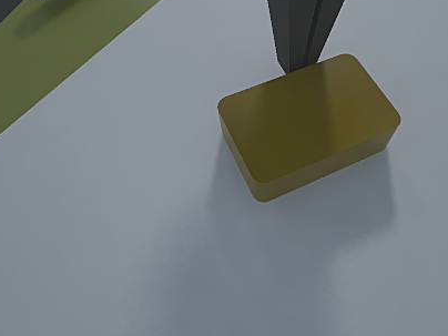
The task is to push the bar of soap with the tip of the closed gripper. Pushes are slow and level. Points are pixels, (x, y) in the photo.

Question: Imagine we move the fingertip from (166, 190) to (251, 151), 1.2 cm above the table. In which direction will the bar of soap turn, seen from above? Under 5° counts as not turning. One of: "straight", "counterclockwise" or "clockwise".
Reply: straight
